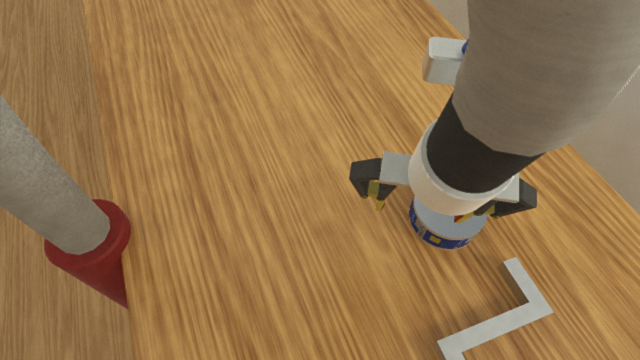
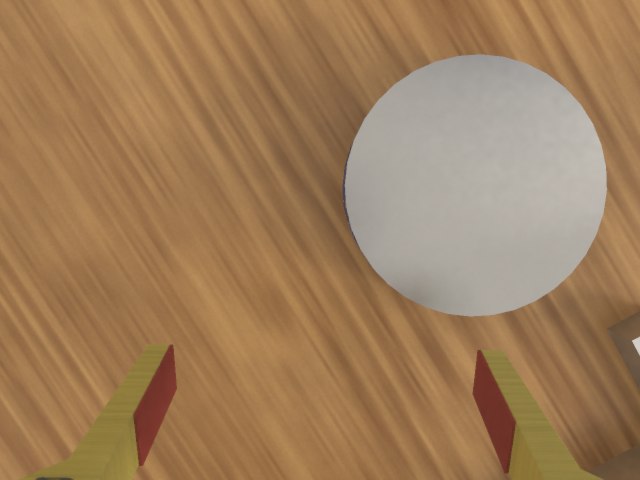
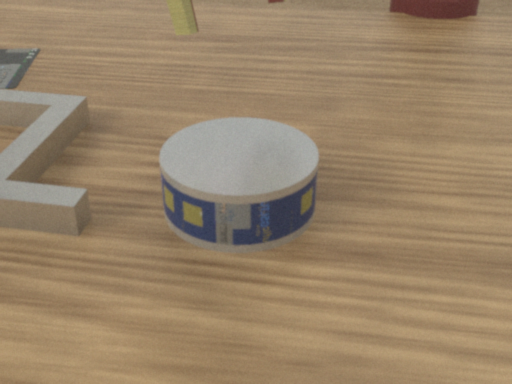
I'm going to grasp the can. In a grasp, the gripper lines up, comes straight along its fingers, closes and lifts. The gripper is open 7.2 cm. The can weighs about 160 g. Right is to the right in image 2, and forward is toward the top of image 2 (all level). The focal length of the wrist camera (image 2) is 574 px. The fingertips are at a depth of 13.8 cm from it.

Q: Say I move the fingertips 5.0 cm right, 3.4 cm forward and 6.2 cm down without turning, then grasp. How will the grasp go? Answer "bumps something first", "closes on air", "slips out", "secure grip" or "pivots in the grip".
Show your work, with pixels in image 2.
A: Open fingertips: (365, 217) and (576, 220)
Their height above the table: 2.6 cm
Way in: a finger hits the can at (588, 247).
Answer: bumps something first
